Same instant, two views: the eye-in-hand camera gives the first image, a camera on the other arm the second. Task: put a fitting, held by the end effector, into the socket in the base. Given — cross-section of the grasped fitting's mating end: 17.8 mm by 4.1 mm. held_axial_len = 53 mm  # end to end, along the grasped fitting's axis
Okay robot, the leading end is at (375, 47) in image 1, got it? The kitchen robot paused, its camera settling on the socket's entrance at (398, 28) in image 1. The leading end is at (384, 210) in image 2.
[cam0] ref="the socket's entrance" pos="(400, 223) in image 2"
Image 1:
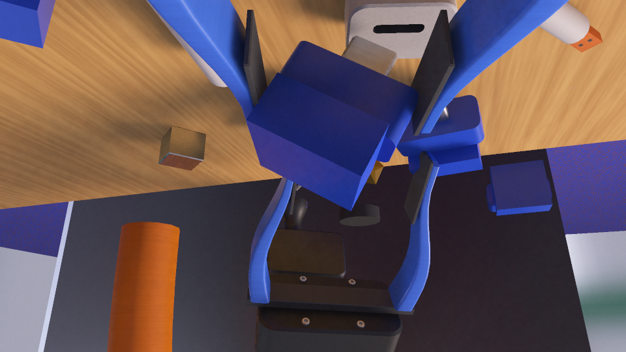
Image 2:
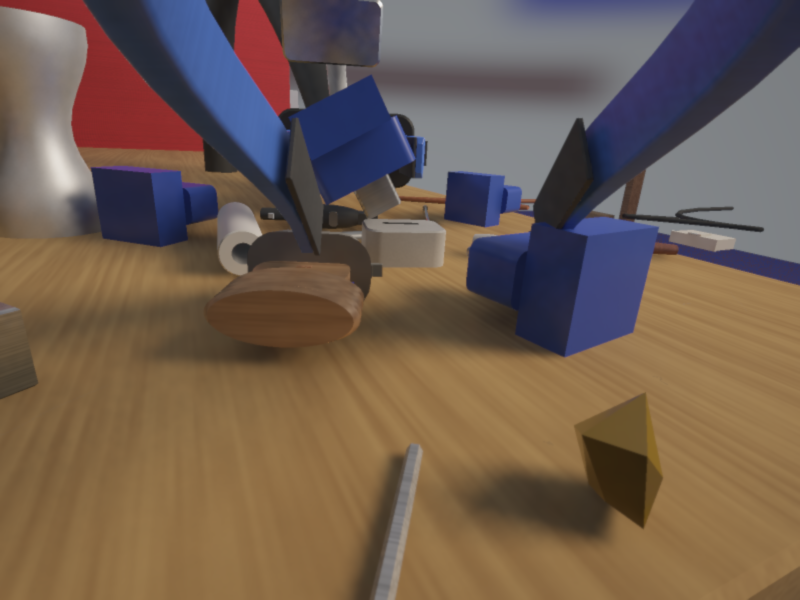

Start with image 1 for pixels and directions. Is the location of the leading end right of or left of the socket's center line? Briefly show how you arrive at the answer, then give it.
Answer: Leading end at (375, 47), socket at (398, 28)
Gap along the axis ≈ 6.1 mm
Pushed straight in, it lands at (374, 33)
Its miss has a component of 24.9 px left
Scale that way ≈ 2.85 px/mm
Offset = 24.9 / 2.85 = 8.7 mm
Answer: Left
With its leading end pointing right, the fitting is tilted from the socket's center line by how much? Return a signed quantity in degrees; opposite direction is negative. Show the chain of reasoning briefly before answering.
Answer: Leading end at (375, 47)
50 mm back along its center line: (308, 161)
If it were straight, that would be at (384, 179)
The difference has a component of 73.6 px left
At about 3.15 px/mm, that's 73.6 / 3.15 = 23.4 mm
Its rear end leans asin(23.4 / 50) = 28° that way, so its leading end points right
Answer: 28
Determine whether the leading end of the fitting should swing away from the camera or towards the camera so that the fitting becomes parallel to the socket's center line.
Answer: Towards
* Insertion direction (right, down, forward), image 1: [-0.01, -0.94, 0.35]
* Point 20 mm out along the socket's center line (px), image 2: (402, 180)
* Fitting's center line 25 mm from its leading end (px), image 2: (360, 161)
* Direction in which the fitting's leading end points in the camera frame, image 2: [0.43, 0.82, 0.37]
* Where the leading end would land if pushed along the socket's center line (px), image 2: (383, 223)
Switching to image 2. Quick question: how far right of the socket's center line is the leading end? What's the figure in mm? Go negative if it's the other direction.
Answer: -8.0
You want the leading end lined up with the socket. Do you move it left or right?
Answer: Right
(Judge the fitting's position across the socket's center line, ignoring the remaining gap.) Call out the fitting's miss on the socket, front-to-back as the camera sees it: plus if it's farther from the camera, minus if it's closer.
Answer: -3.6 mm
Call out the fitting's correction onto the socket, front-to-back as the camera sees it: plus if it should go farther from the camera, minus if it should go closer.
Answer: +3.6 mm
